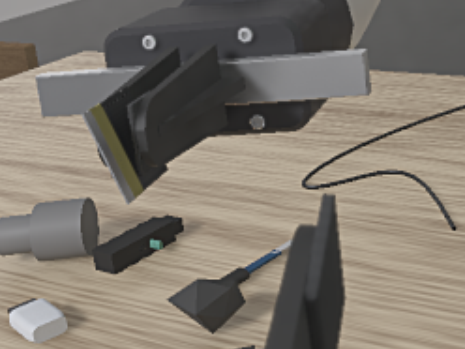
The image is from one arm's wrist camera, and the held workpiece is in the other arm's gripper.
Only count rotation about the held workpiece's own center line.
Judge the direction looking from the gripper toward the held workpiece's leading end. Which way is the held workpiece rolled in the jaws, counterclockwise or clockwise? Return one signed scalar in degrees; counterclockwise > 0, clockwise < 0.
-18
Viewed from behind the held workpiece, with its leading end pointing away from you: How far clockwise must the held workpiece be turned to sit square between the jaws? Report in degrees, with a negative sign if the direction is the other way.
-18
